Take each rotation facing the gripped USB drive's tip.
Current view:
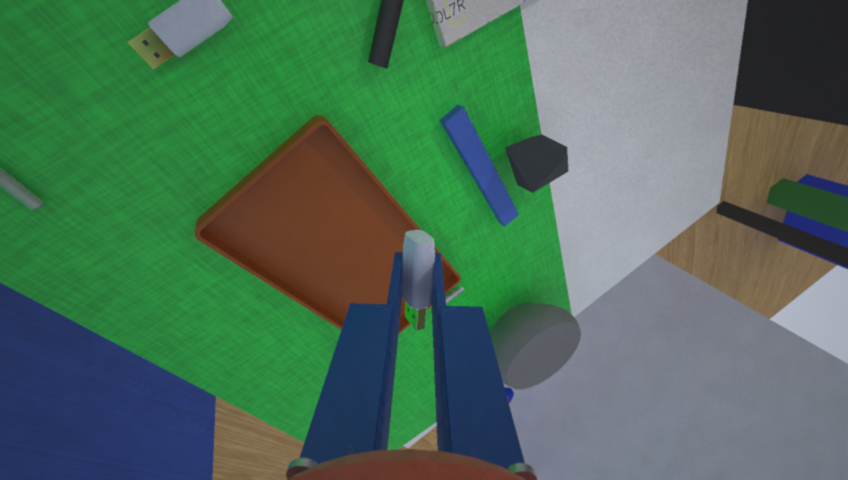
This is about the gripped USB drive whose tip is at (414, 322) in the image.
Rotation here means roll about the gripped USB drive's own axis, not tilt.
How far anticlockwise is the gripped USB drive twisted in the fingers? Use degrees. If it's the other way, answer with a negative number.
-27
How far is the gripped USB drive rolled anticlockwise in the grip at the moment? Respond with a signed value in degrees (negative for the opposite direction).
-27
